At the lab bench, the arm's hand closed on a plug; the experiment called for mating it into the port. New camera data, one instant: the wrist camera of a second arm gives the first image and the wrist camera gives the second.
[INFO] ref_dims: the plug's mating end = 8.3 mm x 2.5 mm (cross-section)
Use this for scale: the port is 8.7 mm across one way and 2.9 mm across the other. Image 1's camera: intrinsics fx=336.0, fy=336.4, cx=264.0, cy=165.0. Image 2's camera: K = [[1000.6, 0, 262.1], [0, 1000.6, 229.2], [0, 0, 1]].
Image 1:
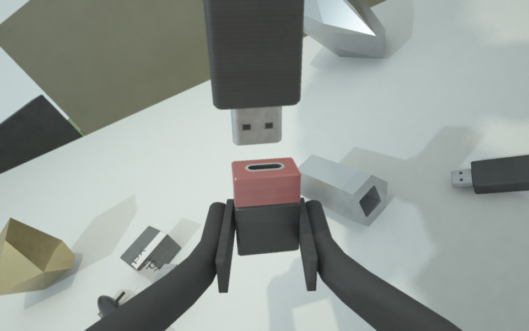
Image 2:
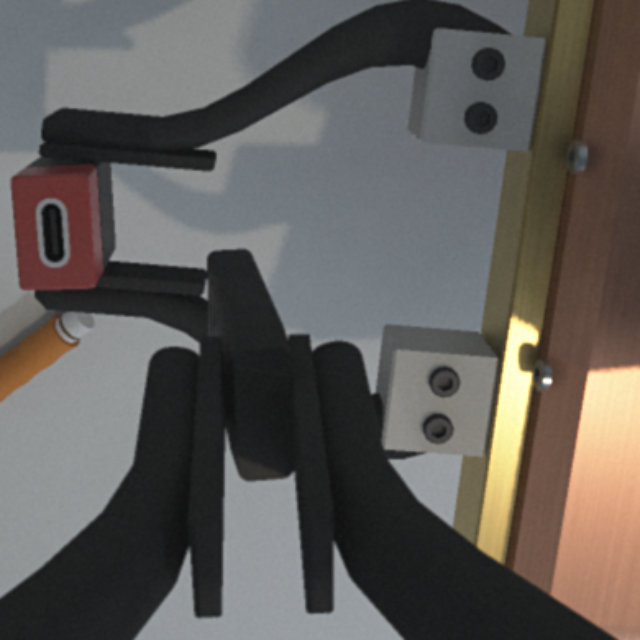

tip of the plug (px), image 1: [257, 141]
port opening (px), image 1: [264, 166]
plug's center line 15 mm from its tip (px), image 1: [254, 49]
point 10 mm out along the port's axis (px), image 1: [264, 129]
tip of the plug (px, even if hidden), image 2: [226, 286]
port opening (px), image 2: [53, 233]
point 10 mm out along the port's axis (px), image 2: [38, 249]
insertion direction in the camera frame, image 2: [-0.01, -0.22, 0.98]
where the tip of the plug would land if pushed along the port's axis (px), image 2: [228, 255]
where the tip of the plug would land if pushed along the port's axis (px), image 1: [259, 222]

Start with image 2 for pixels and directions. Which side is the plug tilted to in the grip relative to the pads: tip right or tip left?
left

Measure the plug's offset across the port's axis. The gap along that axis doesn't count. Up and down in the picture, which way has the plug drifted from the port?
Down

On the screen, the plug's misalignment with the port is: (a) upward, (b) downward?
(b) downward

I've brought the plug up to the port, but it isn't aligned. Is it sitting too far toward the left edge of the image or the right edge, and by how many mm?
The right edge, 25 mm

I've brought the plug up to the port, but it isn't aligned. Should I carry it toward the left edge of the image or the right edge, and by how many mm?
The left edge, 25 mm

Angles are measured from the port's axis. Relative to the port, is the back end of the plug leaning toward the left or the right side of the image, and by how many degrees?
Toward the right side, 6 degrees

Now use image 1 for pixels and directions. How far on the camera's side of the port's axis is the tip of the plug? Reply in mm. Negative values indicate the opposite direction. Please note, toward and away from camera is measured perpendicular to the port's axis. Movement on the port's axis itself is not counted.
25

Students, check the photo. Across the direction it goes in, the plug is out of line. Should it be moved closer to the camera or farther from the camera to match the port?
Farther
